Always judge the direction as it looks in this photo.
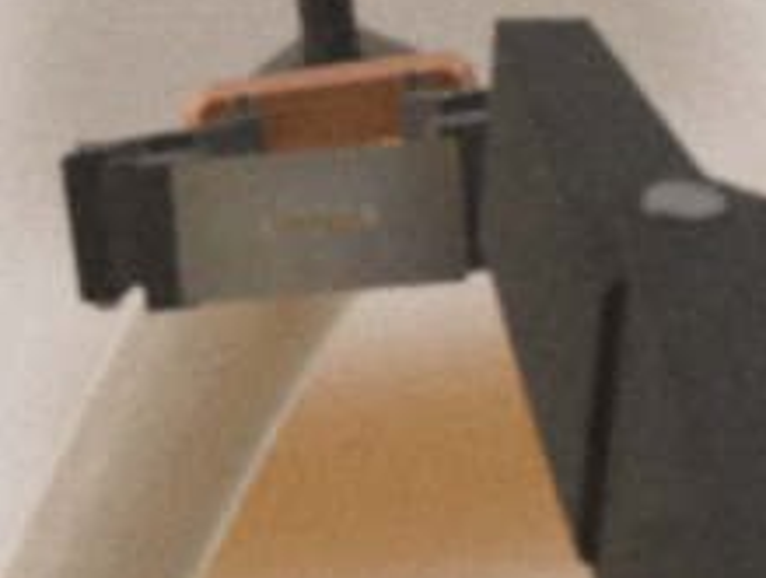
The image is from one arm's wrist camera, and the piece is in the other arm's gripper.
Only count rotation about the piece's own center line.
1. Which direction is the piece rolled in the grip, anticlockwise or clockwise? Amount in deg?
2.6° clockwise
